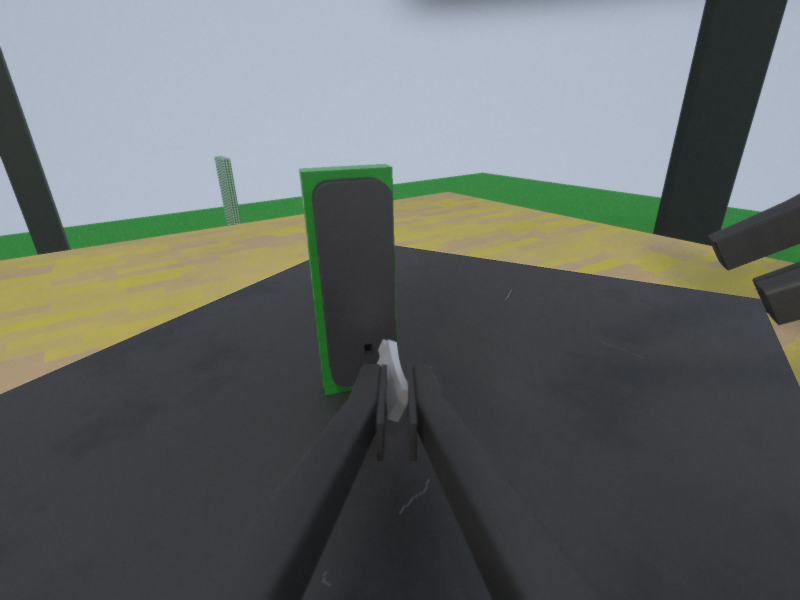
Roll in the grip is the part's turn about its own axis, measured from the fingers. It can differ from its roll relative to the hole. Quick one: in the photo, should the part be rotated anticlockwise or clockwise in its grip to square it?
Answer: It should be rotated anticlockwise in its grip.

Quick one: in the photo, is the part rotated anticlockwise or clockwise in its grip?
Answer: It's rotated clockwise in its grip.

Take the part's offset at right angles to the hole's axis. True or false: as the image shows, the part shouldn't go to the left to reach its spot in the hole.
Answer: False

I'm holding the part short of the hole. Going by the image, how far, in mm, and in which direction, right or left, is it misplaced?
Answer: 6 mm, right

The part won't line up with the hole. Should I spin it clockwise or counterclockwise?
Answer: Spin it 25° counterclockwise.

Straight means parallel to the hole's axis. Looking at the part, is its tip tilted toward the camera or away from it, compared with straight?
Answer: away

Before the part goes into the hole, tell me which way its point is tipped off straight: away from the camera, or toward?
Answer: Away

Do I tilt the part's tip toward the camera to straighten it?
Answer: Yes.

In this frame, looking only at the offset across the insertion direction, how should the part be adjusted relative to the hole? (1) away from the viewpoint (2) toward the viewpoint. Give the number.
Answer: 1

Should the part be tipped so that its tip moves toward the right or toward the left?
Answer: Its tip should move toward the left.
